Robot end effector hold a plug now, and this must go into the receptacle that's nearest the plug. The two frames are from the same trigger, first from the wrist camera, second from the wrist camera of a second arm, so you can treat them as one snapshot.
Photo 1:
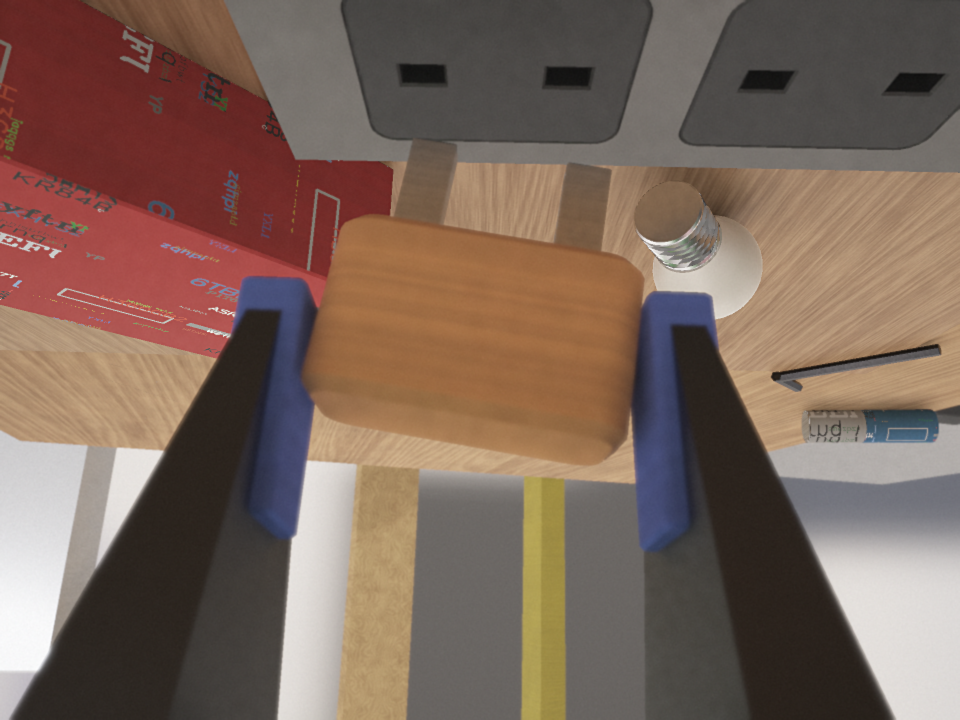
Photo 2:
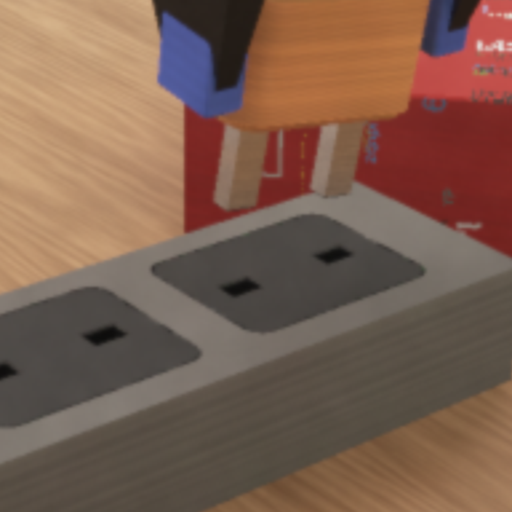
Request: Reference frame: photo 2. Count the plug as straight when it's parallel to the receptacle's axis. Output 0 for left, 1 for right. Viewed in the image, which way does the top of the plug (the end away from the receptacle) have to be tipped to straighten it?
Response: 0

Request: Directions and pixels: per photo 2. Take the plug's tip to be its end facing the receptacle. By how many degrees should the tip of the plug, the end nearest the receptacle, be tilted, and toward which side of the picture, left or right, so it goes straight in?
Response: 8° to the right

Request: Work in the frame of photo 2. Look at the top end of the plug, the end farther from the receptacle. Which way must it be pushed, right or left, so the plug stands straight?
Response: Left

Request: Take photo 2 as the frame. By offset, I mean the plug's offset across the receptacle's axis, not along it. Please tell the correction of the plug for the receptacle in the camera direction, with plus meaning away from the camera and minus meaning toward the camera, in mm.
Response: +3 mm

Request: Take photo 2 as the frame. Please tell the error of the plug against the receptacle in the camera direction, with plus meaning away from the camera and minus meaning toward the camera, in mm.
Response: -3 mm

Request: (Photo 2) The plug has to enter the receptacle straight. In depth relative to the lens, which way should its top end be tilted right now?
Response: Toward the lens

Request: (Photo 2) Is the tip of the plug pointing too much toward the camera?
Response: Yes

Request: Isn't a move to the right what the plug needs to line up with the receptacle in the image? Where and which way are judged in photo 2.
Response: Yes

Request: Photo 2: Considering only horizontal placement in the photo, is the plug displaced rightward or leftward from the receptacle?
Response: It's displaced leftward.
